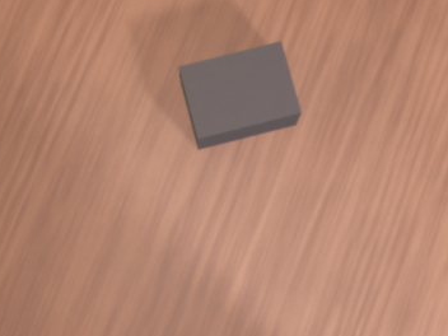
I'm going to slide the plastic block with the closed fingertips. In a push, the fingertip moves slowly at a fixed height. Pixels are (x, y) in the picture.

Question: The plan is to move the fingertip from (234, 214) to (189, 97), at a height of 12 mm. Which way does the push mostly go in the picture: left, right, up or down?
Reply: up

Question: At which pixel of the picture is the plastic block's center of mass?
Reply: (238, 96)

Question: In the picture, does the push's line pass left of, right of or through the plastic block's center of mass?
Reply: Left of it

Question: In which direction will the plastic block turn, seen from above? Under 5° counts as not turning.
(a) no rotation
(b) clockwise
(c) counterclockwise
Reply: b
